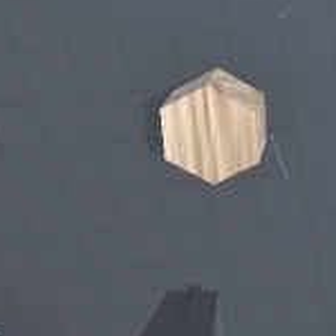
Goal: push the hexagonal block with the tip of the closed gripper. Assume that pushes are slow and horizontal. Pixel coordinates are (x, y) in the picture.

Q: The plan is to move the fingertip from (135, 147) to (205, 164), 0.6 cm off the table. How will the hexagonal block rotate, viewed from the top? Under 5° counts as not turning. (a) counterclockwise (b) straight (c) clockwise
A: a
